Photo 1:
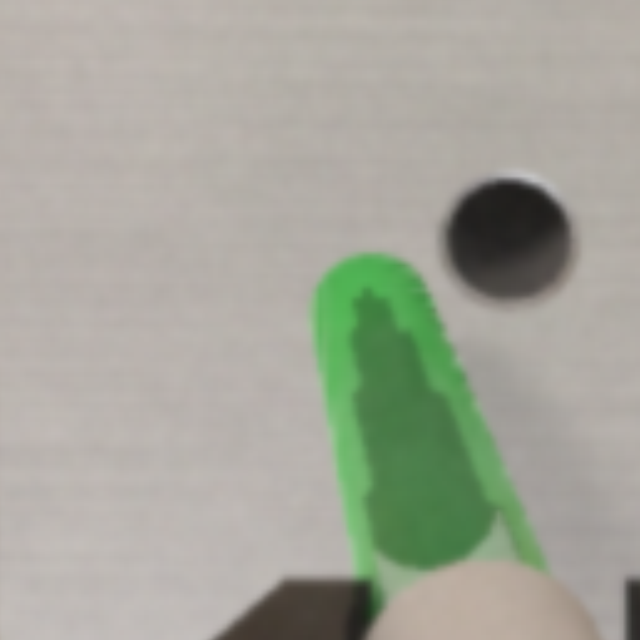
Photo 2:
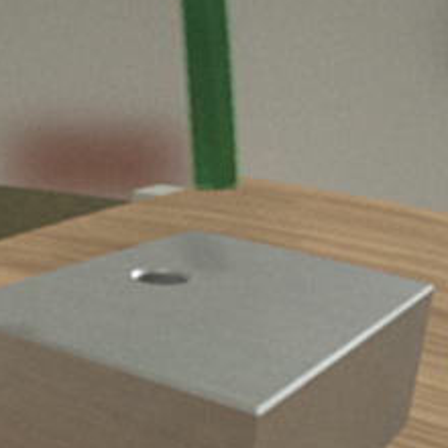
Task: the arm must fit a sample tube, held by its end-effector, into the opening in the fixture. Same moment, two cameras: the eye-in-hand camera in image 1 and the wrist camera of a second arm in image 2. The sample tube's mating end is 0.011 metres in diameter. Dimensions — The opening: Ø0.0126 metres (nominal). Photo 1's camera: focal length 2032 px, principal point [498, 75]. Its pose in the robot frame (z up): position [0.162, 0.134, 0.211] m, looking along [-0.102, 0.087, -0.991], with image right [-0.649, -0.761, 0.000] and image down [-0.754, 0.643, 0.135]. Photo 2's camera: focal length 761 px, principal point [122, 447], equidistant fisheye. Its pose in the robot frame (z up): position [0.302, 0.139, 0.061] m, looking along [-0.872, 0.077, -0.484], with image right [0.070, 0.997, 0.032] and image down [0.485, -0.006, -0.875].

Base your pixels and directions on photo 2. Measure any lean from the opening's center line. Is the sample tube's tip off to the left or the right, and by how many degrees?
The right, 7°
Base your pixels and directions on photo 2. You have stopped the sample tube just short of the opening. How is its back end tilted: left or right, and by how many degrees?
Left, 7°
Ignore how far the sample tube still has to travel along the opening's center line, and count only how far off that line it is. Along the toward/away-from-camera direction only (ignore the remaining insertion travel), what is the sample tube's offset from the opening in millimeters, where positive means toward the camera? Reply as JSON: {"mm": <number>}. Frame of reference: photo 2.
{"mm": 5.4}
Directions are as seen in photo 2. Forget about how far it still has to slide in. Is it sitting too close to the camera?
Yes
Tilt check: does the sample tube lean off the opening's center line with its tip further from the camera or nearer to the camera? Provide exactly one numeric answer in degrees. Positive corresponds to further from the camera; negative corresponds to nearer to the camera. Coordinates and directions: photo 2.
-4
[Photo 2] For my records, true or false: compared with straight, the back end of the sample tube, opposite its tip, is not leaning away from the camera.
False
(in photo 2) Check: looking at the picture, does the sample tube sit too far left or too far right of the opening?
Too far right
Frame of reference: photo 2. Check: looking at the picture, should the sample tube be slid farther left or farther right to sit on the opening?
Farther left
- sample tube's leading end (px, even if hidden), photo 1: [370, 310]
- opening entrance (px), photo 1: [509, 241]
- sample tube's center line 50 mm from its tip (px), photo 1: [428, 503]
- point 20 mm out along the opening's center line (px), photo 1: [510, 289]
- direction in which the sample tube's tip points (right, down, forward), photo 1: [-0.14, -0.14, 0.98]
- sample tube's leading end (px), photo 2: [216, 188]
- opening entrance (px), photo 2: [161, 276]
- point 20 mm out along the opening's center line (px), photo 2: [165, 194]
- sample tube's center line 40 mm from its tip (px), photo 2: [204, 12]
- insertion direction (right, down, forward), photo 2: [-0.03, 0.87, 0.48]
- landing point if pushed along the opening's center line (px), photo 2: [209, 285]
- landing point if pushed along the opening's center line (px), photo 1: [384, 253]
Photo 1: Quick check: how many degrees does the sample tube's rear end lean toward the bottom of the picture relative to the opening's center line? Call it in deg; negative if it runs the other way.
0
